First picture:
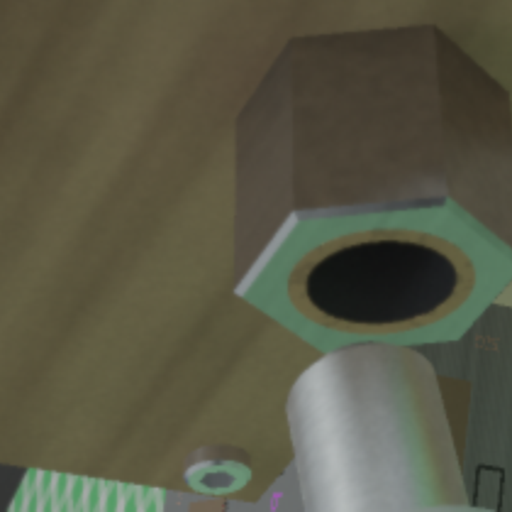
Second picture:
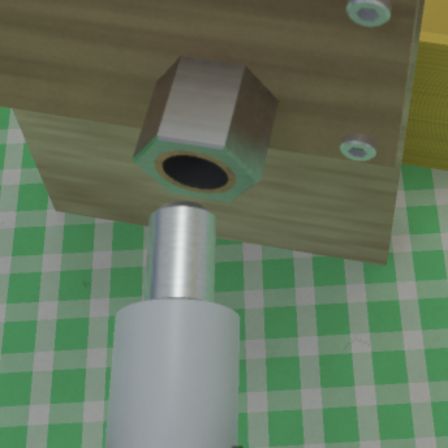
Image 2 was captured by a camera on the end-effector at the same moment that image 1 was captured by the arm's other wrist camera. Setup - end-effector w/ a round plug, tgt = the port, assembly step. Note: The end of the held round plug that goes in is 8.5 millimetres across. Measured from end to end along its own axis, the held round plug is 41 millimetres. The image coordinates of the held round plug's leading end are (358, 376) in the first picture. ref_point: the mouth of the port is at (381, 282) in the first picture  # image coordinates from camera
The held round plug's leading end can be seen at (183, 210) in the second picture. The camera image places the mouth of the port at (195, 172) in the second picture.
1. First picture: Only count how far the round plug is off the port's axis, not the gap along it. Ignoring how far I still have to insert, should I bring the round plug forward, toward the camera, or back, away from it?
I should bring it back.
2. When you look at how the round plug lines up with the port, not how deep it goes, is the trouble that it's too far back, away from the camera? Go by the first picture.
No
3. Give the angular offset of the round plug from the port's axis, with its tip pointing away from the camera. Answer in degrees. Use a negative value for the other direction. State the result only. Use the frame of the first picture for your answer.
8
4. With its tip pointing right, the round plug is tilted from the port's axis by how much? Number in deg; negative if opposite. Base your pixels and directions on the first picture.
-8
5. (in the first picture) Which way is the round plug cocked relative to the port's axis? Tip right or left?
Left
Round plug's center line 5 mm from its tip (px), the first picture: (374, 450)
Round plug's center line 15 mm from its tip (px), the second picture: (177, 326)
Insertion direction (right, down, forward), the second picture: [0.18, -0.80, 0.57]
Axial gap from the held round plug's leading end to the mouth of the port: 0.0066 m
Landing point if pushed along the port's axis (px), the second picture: (195, 165)
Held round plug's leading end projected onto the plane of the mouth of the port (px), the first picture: (354, 274)
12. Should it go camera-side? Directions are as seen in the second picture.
No.
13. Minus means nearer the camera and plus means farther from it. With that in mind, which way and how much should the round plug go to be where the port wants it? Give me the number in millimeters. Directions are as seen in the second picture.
+1.9 mm
